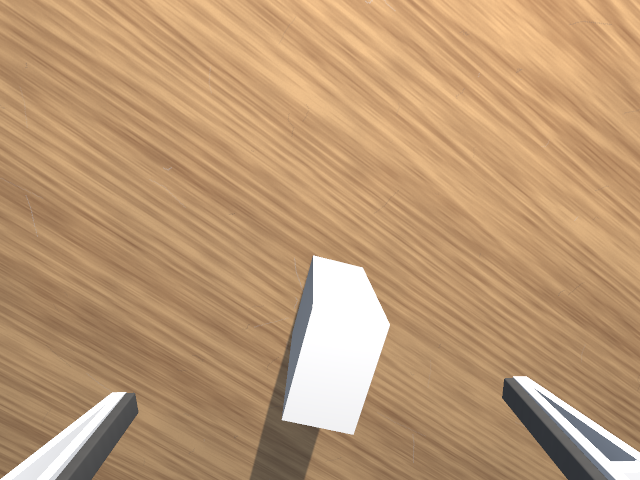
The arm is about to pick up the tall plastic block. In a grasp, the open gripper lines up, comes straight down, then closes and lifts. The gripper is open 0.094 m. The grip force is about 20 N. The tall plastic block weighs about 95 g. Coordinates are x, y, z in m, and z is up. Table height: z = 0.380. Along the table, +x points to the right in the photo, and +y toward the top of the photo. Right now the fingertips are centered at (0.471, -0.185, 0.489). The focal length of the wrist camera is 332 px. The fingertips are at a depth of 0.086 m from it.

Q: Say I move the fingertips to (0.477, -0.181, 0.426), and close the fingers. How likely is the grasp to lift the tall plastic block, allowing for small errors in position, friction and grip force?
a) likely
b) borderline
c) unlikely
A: c
